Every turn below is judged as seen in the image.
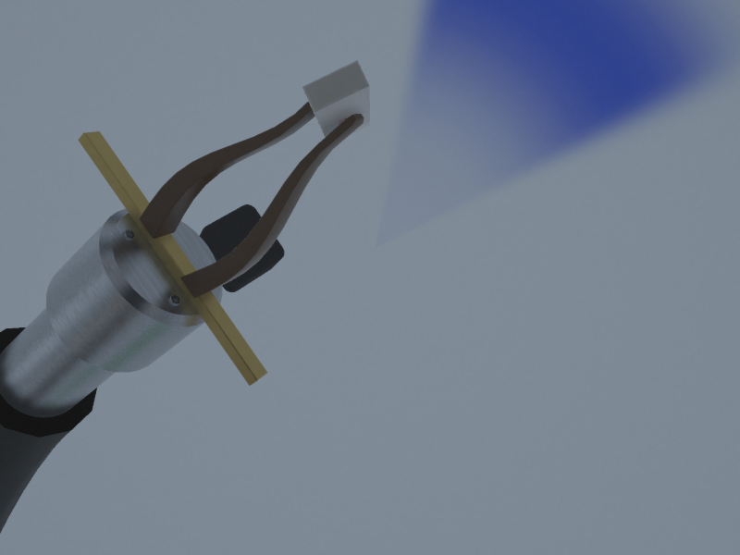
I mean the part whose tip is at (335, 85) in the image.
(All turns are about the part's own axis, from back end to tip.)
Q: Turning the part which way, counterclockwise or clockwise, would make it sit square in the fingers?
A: counterclockwise

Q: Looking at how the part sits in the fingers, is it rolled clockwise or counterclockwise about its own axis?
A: clockwise
